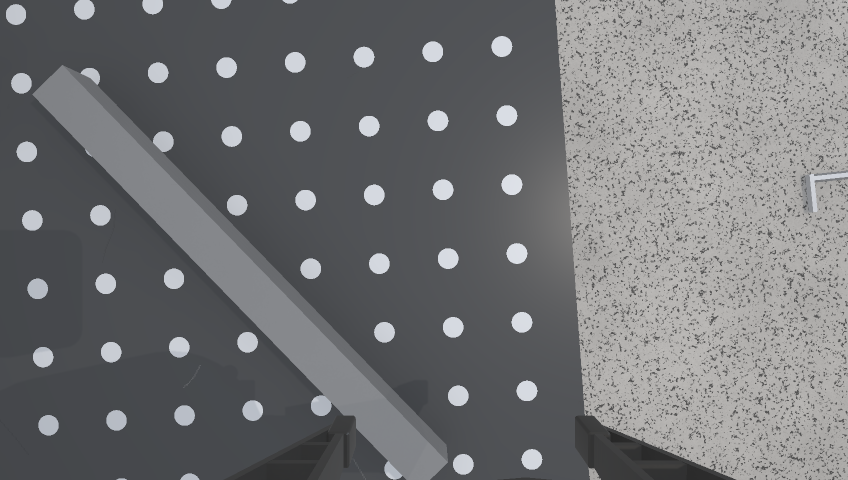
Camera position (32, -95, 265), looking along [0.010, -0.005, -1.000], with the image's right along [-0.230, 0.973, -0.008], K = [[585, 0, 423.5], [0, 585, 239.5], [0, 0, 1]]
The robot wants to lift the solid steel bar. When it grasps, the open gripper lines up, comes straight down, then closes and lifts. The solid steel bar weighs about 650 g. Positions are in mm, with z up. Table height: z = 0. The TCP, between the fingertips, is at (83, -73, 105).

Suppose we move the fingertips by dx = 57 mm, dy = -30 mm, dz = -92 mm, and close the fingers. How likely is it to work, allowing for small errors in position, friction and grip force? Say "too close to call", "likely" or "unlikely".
unlikely

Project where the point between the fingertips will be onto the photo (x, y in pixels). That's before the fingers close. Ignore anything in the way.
(353, 472)
